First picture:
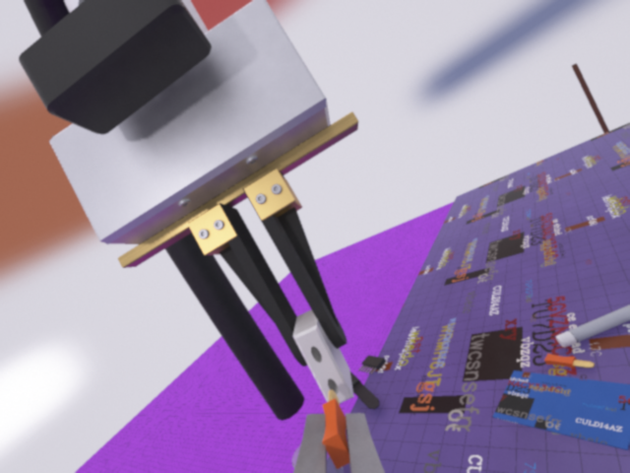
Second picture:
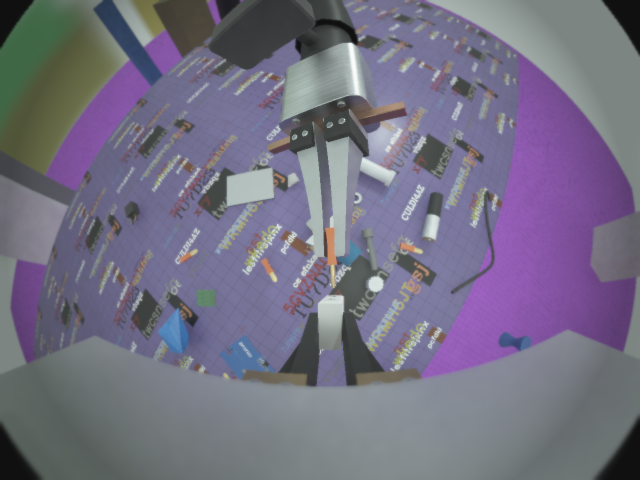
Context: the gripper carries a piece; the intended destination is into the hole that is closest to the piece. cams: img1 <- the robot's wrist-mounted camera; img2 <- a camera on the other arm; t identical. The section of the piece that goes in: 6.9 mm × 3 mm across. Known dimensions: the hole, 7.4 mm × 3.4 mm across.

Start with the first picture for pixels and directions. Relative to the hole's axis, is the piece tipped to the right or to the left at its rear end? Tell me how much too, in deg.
0 degrees

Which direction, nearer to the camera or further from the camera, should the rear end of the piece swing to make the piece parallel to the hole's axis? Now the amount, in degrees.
further, 6 degrees

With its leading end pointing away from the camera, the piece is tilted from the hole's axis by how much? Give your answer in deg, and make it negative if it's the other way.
6

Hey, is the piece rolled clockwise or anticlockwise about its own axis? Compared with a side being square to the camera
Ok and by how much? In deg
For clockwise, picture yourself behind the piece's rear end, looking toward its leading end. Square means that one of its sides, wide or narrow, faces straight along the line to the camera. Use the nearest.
anticlockwise, 25 degrees

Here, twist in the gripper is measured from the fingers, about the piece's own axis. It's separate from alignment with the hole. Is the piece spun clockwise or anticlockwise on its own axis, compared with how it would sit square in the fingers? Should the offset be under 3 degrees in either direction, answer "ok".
anticlockwise
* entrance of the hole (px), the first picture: [333, 386]
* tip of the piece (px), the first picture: [333, 394]
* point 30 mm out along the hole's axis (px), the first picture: [335, 439]
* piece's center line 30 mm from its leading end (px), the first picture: [336, 442]
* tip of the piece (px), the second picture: [333, 287]
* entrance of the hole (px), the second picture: [333, 296]
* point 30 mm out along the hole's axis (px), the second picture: [333, 244]
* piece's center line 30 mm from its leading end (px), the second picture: [330, 235]
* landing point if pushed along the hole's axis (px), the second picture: [333, 296]
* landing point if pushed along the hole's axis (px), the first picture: [333, 386]

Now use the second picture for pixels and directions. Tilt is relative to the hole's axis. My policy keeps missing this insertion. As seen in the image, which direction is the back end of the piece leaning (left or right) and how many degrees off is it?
Left, 3 degrees

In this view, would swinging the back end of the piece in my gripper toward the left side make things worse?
Yes
